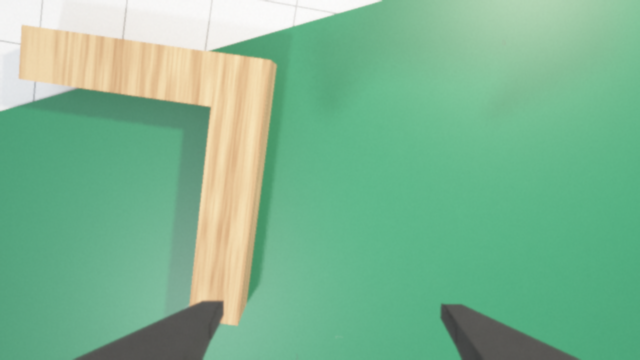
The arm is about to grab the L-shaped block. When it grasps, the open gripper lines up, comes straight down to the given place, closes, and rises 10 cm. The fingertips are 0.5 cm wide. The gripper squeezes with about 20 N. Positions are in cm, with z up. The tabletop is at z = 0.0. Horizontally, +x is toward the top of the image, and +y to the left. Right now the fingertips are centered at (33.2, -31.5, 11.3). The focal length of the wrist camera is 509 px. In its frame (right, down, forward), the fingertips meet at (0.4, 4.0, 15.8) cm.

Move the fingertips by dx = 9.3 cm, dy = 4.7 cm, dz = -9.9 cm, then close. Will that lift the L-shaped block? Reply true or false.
false
